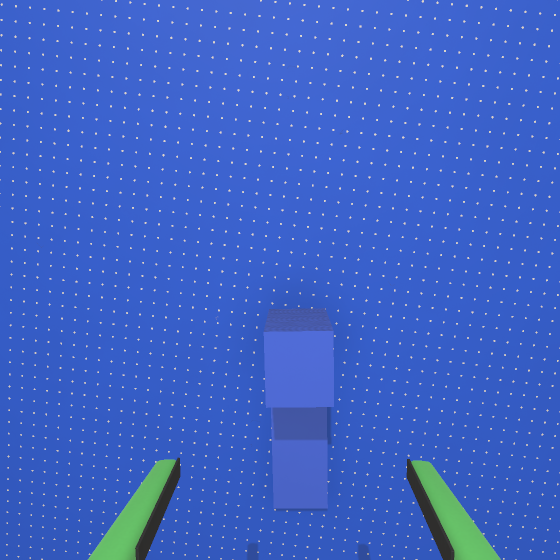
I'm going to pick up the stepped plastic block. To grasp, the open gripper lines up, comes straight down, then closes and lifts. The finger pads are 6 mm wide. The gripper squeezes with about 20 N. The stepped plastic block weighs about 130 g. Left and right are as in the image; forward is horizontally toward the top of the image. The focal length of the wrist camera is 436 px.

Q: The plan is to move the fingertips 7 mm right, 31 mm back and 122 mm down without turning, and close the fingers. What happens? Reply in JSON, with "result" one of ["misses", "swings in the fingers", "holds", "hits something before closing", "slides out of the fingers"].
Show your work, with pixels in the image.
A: Open fingertips: (245, 398) and (362, 398)
Their height above the table: 57 mm
Way in: clear.
The fingers overlap it by 4 mm from their tips.
Width at the pads: 39 mm
Once gripped, the pads press on it head-on.
Weight: about 130 g
Center of mass: (298, 377), 1 mm horizontally from the middle of where it's gripped
The pads can hold that.
Answer: {"result": "holds"}

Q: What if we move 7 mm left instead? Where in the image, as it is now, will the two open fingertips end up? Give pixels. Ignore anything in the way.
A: (156, 466) and (381, 467)

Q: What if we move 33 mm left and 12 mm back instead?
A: (76, 500) and (297, 502)

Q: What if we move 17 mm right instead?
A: (234, 467) and (462, 468)

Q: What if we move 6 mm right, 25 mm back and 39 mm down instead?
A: (222, 469) and (394, 470)

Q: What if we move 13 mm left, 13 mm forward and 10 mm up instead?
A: (124, 442) and (370, 443)

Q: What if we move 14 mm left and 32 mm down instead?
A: (164, 418) and (346, 418)

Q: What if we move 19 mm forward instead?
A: (178, 409) and (409, 409)

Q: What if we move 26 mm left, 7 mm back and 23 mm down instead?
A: (125, 447) and (315, 447)
